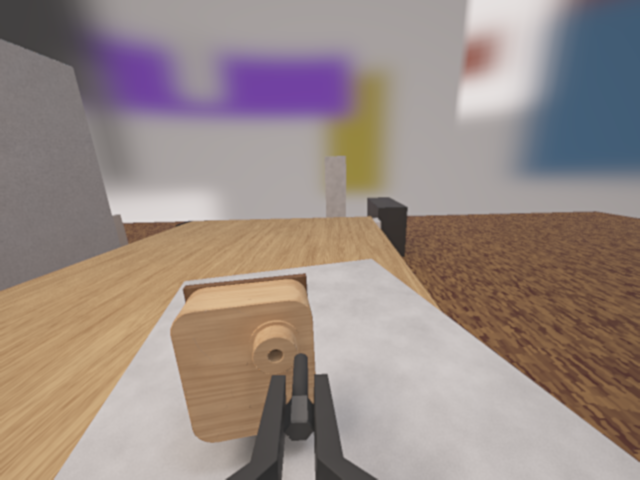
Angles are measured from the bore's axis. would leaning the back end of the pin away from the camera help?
no

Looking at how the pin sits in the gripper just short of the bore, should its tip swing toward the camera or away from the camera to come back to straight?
Its tip should swing 2° away from the camera.

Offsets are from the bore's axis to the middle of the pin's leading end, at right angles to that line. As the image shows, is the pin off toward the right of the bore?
Yes

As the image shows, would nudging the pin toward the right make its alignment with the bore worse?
Yes

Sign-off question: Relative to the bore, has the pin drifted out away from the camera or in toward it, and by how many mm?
Out away from the camera, 1.9 mm

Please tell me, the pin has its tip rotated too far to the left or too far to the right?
Too far to the right.

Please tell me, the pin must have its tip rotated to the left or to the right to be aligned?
To the left.

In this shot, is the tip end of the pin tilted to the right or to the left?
It's tilted to the right.
